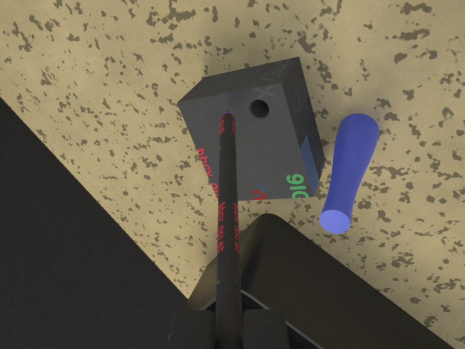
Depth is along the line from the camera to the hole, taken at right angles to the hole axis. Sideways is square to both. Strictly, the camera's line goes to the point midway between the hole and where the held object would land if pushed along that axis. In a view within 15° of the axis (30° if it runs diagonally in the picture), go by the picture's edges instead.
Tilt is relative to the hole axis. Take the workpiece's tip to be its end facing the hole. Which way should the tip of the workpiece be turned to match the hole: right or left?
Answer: Right

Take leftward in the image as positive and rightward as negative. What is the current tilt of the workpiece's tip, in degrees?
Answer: 19°

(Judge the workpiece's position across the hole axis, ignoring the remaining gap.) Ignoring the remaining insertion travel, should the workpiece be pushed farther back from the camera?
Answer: No.

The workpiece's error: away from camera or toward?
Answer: Away from the camera.

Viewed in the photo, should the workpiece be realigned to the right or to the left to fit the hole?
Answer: Right

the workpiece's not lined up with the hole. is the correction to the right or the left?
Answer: to the right
